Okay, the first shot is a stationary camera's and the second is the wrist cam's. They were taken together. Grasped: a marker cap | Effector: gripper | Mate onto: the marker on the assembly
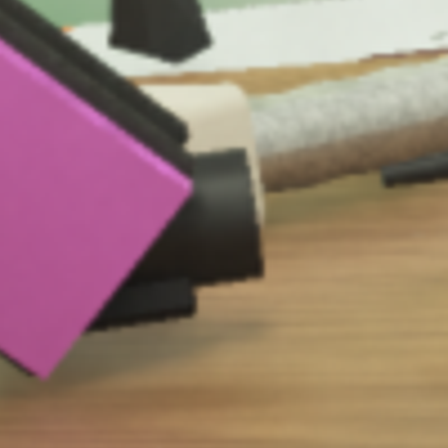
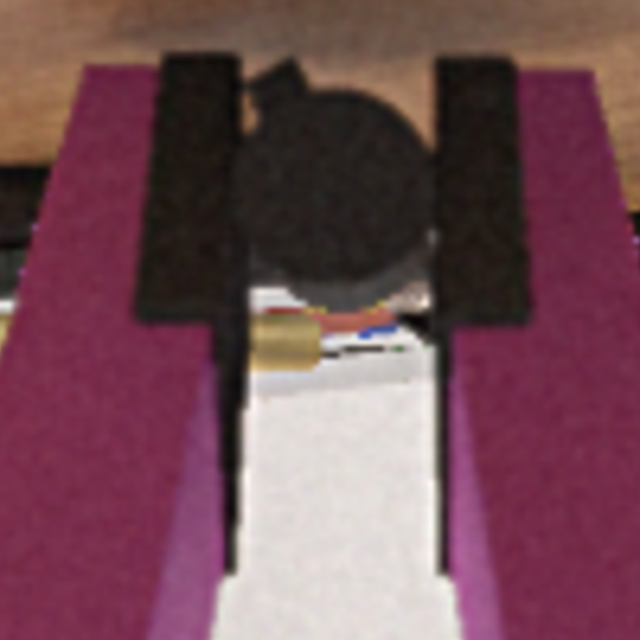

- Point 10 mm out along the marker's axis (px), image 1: (273, 196)
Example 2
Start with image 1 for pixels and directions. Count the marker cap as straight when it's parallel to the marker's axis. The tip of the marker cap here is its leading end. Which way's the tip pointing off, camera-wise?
Toward the camera.
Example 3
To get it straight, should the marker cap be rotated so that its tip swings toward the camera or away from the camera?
Away from the camera
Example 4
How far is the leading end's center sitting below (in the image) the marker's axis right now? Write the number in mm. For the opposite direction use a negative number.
1.1
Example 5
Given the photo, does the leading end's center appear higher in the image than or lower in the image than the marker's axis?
Lower
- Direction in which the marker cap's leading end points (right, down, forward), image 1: [0.98, -0.14, 0.13]
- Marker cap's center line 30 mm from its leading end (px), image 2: (334, 186)
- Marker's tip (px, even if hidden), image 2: (394, 252)
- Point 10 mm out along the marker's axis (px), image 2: (369, 243)
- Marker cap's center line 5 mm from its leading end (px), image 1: (198, 220)
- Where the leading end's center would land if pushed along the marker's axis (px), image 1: (388, 188)
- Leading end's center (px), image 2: (342, 229)
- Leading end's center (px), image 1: (255, 212)
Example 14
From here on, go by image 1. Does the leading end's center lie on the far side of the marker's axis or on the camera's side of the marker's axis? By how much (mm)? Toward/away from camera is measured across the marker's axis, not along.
Camera's side, 1.3 mm
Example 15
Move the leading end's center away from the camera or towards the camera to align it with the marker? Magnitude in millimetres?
Away, 1.3 mm
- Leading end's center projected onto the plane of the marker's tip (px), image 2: (374, 241)
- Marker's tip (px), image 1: (382, 177)
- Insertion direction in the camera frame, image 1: [0.94, -0.16, 0.29]
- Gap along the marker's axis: 12.1 mm
